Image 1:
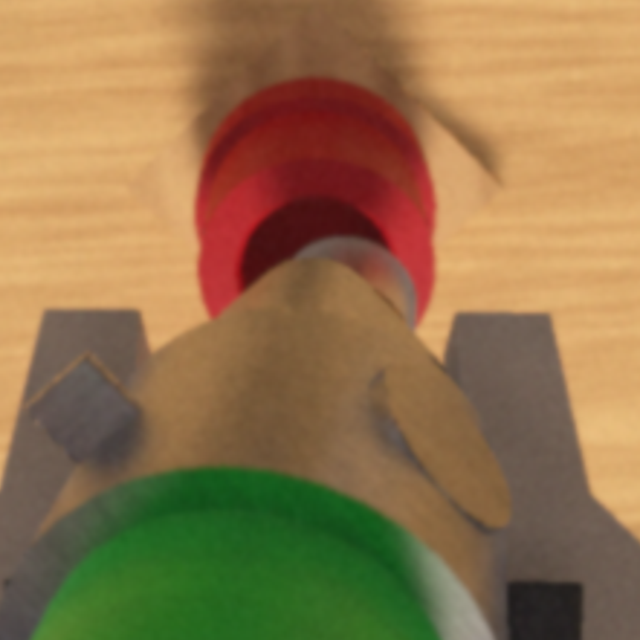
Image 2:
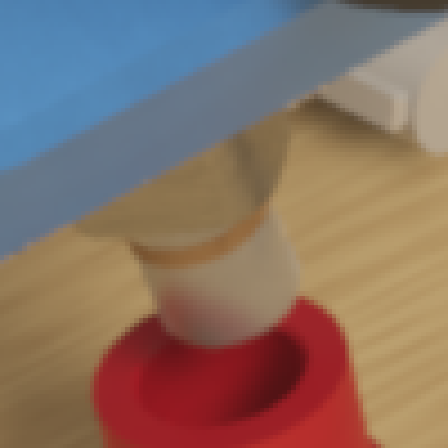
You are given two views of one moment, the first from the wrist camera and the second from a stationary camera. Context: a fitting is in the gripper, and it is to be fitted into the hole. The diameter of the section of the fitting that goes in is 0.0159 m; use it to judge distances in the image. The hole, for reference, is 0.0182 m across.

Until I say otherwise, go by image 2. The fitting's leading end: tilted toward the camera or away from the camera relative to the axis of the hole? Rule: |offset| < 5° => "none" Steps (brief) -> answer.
If it were straight, the fitting would be seen about 53° from end-on
It's seen about 51° from end-on
Its rear end leans 53 - 51 = 2° toward the camera, so its leading end points away from the camera
So: none
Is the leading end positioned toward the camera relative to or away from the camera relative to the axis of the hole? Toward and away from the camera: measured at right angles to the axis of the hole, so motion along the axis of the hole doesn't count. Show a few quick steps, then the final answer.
Image 2: leading end at (232, 296), hole at (220, 369)
Image 1: leading end at (347, 301), hole at (316, 271)
Let g be the gap along the axis, d the offset away from image 2's camera, and s the offset to the right in image 2
s ≈ 3.1 mm
In image 2 it looks 7.3 mm out along the axis: 0.79 g + 0.61 d = 7.3
In image 1 it looks 3.4 mm out along the axis: 0.39 g - 0.82 d + 0.42 s = 3.4
Solving: g = 8.2 mm, d = 1.3 mm
So: away
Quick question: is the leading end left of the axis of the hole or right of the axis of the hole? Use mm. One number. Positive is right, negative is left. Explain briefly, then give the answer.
Leading end at (232, 296), hole at (220, 369)
Gap along the axis ≈ 8.1 mm
Pushed straight in, it lands at (246, 355)
Its miss has a component of 28.8 px right
Scale that way ≈ 9.24 px/mm
Offset = 28.8 / 9.24 = 3.1 mm
So: 3.1
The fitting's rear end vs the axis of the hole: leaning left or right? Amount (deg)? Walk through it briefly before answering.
Leading end at (232, 296)
10 mm back along its center line: (204, 229)
If it were straight, that would be at (215, 223)
The difference has a component of 12.2 px left
At about 9.44 px/mm, that's 12.2 / 9.44 = 1.3 mm
Its rear end leans asin(1.3 / 10) = 7° that way, so its leading end points right
So: left, 7°
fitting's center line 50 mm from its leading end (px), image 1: (277, 567)
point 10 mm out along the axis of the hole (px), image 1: (317, 306)
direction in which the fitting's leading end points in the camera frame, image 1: [0.13, -0.26, 0.96]
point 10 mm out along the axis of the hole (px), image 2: (202, 297)
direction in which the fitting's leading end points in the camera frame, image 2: [0.26, 0.71, 0.66]
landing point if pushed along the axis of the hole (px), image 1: (345, 272)
